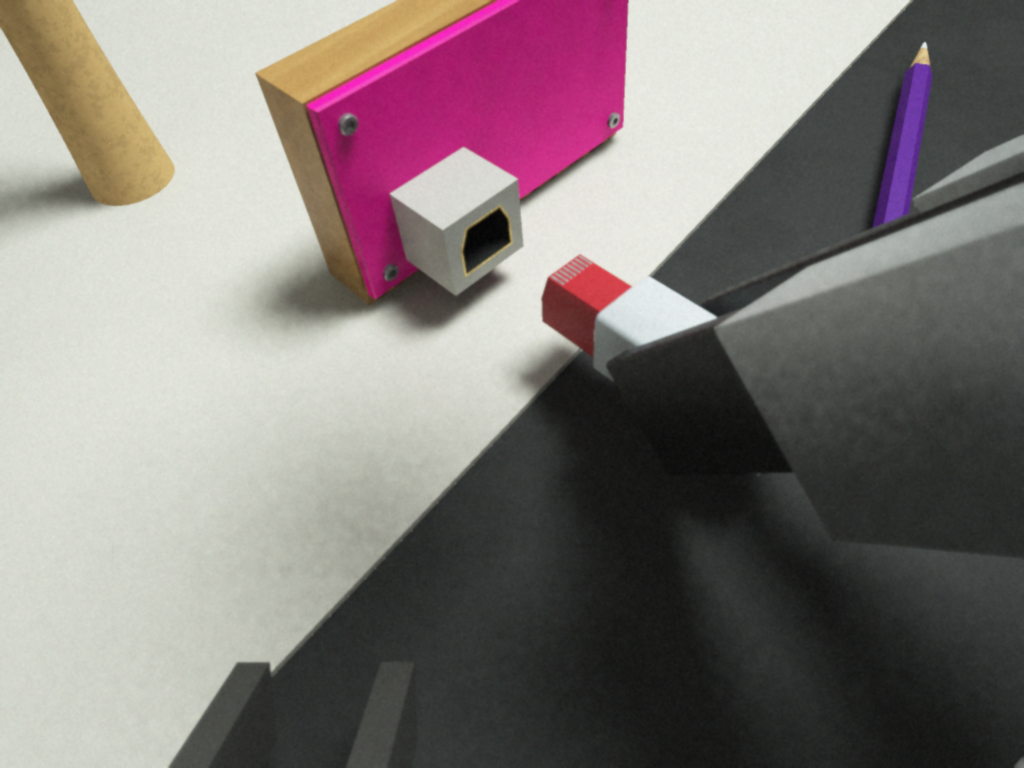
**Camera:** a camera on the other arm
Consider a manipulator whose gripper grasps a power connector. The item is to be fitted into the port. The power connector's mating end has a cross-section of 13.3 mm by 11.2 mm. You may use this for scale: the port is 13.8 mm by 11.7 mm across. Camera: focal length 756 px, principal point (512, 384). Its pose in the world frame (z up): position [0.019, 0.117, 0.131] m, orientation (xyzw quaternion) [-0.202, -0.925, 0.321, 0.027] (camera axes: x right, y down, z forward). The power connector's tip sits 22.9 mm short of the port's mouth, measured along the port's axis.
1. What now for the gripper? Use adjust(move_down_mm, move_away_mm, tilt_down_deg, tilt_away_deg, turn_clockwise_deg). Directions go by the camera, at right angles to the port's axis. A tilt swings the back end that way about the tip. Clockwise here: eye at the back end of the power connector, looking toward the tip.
adjust(0.8, 0.2, 0, 0, -2)

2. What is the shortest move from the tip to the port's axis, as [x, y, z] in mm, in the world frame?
[0.5, 0.2, -0.7]

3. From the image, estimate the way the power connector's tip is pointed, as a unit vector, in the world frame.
[0.36, -0.93, 0.00]

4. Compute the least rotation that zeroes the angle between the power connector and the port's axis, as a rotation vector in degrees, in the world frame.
[0, 0, 0]
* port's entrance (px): (486, 238)
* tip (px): (563, 285)
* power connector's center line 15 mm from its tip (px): (618, 321)
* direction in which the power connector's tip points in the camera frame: [-0.69, -0.54, 0.48]
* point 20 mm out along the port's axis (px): (551, 281)
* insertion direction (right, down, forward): [-0.69, -0.54, 0.48]
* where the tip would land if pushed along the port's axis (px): (487, 235)
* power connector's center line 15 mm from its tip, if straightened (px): (618, 321)
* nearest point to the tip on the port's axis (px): (561, 288)
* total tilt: 0°
